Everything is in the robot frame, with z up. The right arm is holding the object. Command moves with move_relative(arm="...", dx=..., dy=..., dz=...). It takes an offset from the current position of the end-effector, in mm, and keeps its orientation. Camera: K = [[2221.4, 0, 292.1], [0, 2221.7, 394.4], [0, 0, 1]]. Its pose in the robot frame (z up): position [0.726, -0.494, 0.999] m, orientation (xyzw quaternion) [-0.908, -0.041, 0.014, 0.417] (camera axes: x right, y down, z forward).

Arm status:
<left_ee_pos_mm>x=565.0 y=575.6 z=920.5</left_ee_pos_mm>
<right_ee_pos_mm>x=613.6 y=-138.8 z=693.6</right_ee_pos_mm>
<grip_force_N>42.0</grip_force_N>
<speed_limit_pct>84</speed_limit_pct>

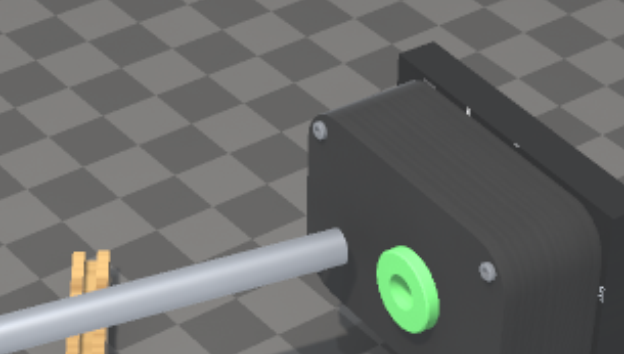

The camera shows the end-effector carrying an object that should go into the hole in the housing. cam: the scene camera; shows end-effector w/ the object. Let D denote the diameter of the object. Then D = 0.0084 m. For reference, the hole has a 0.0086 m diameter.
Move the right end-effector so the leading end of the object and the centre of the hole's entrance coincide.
move_relative(arm="right", dx=14.7, dy=-17.1, dz=0.9)

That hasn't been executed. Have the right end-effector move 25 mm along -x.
move_relative(arm="right", dx=-25.0, dy=0.0, dz=0.0)
